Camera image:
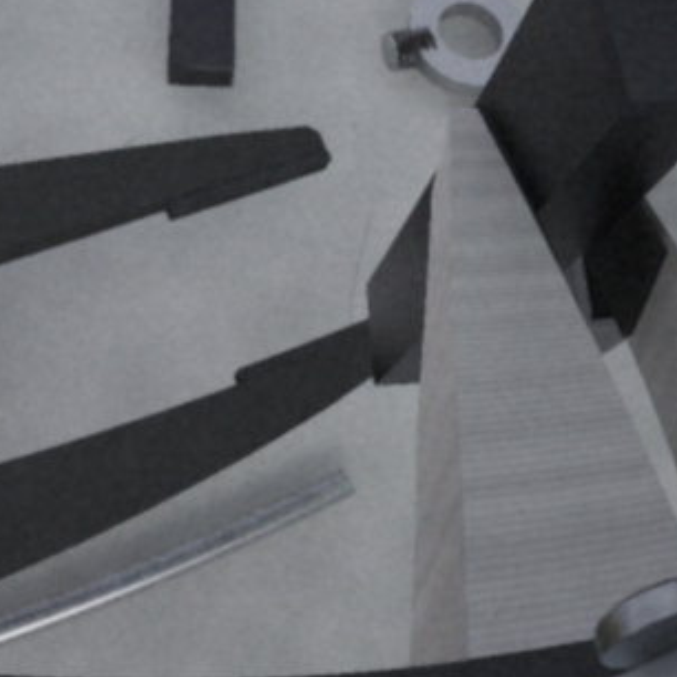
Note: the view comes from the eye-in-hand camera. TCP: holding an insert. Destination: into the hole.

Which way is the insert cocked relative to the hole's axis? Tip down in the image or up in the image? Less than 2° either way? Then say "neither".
neither

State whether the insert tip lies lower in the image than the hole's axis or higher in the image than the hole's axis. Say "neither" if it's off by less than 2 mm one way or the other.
Lower

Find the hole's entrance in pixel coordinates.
[611, 272]

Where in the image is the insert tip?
[398, 334]

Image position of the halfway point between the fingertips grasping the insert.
[518, 145]

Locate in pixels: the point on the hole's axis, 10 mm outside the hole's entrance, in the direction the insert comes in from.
[634, 253]

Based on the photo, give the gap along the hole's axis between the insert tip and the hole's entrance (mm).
24

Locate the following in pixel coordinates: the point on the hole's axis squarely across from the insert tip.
[669, 223]
